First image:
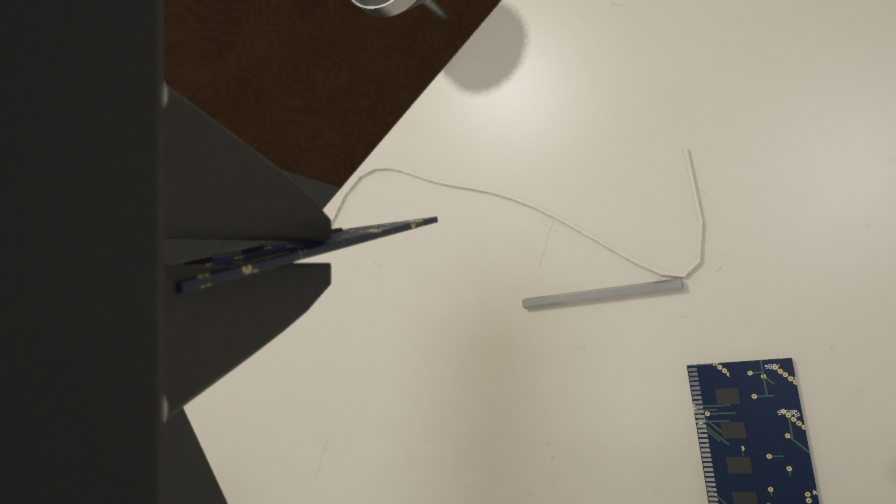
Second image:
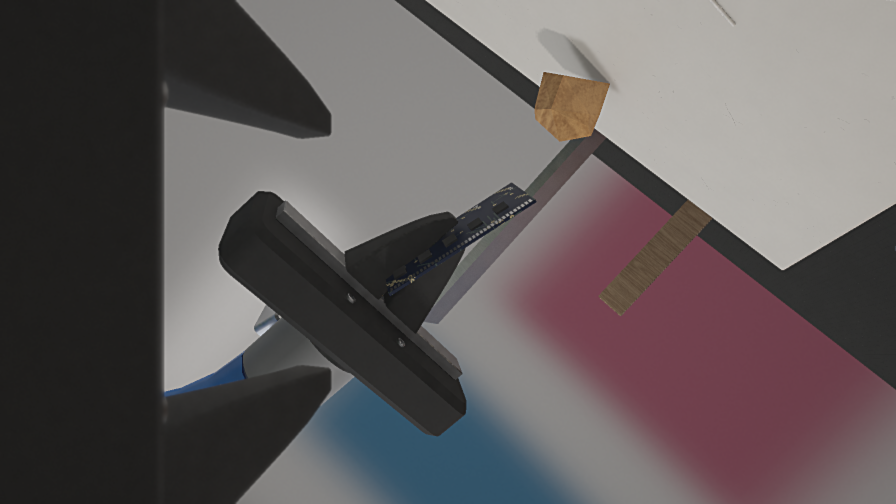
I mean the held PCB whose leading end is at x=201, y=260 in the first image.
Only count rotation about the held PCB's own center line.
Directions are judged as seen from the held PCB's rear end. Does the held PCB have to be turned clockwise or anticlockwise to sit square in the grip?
Clockwise
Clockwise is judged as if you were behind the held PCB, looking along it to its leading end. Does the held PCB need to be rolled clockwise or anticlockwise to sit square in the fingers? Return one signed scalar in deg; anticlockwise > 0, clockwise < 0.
-10
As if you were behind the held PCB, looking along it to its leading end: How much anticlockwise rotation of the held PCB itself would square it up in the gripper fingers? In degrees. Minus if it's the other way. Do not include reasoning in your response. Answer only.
-10
